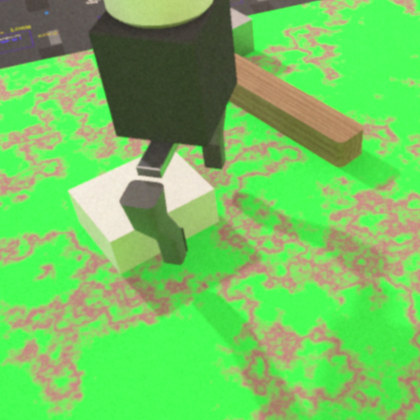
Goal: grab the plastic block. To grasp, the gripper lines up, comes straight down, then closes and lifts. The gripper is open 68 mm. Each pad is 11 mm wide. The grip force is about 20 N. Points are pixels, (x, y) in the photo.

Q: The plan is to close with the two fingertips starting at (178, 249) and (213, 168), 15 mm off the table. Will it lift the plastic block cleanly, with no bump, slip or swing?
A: No
